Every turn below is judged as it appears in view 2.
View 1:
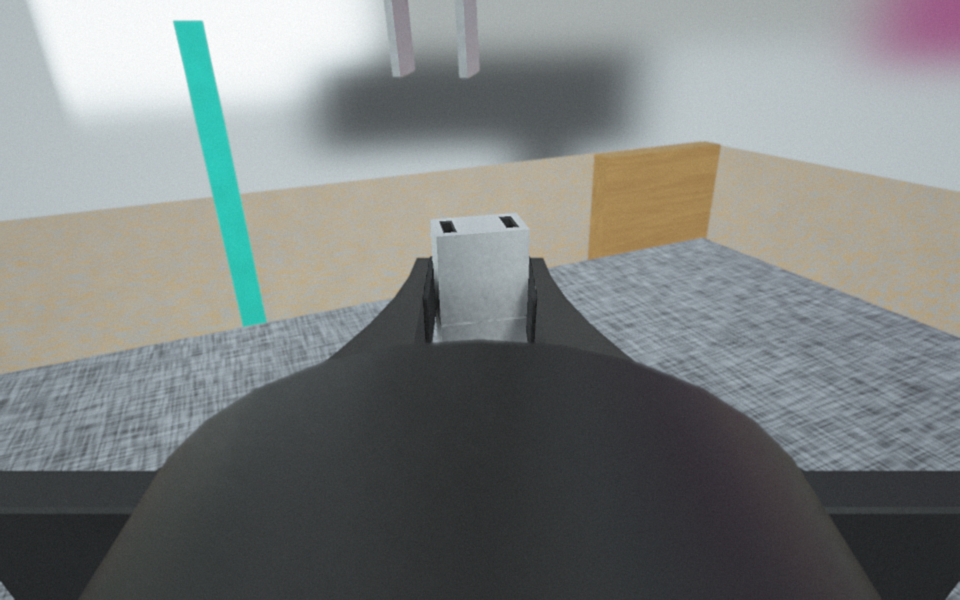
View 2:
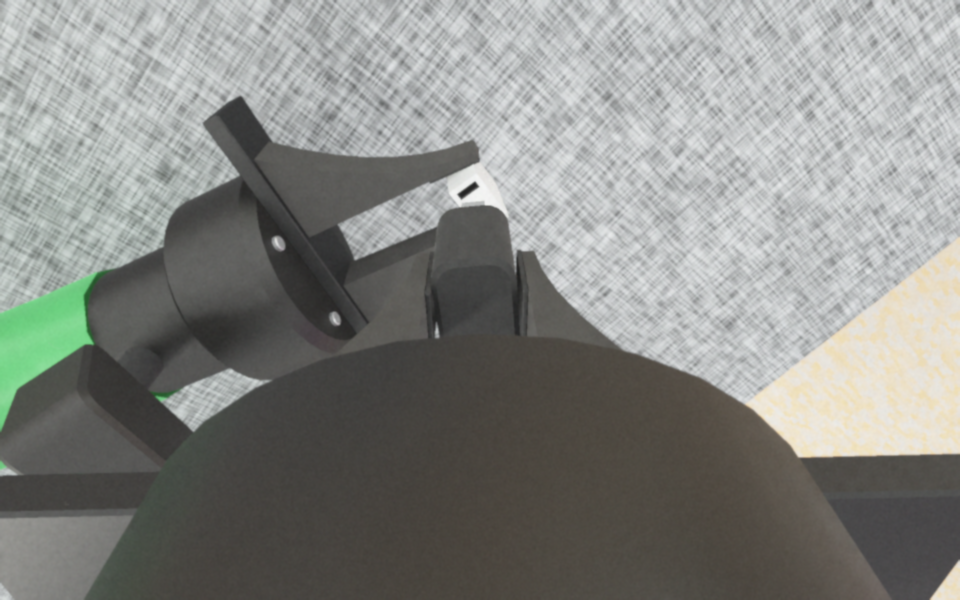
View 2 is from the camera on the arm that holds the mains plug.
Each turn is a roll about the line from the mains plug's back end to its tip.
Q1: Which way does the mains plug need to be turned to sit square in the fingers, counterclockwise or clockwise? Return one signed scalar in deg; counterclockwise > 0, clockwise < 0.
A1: -4
